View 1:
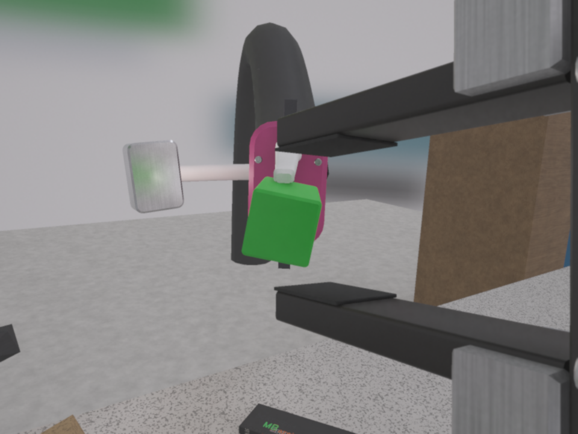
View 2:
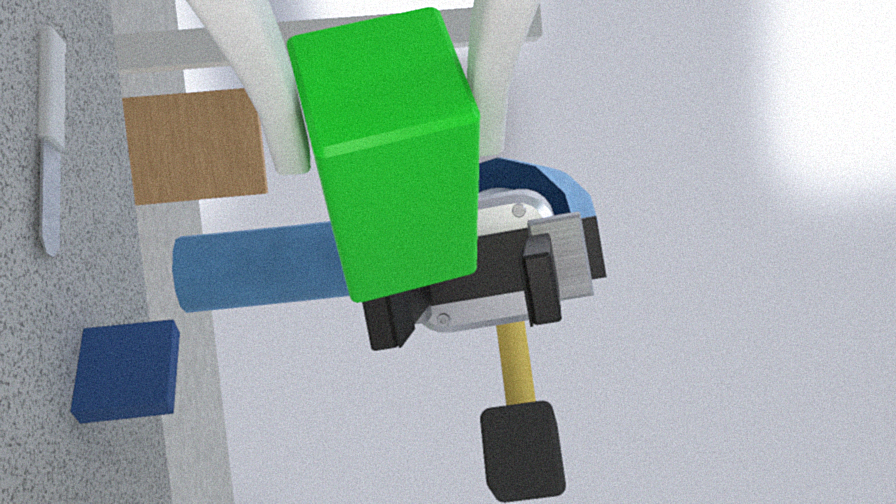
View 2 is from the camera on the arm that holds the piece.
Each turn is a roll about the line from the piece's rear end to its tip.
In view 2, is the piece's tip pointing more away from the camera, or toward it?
Away
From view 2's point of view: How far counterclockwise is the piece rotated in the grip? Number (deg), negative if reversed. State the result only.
9.3
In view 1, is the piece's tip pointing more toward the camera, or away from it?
Toward
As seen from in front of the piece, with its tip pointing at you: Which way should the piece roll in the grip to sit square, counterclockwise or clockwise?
Counterclockwise
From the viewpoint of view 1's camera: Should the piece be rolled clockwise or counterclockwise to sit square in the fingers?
Counterclockwise
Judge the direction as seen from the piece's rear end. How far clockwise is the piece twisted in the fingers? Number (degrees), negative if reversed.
-9.3
